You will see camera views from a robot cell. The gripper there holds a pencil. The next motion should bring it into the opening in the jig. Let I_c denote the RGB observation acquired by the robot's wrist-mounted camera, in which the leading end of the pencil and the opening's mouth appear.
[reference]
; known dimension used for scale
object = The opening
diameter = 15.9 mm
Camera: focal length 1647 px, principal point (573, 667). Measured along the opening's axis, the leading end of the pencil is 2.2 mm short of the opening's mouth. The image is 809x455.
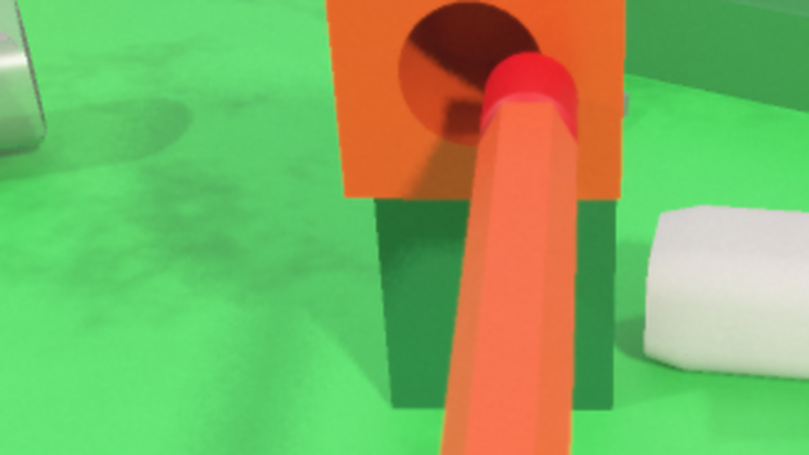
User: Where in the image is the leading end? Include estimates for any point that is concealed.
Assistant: (531, 95)
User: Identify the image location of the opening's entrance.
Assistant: (471, 75)
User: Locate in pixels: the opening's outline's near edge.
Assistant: (477, 1)
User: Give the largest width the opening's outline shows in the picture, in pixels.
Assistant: 149
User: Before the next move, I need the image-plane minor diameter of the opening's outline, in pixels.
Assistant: 142
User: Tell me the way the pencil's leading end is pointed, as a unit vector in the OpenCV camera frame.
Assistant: [0.01, -0.67, 0.75]
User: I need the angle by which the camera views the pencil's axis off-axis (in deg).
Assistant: 23
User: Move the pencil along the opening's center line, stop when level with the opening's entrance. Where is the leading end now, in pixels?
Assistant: (532, 87)
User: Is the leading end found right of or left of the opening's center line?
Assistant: right
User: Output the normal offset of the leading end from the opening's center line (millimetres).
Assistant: 6.6
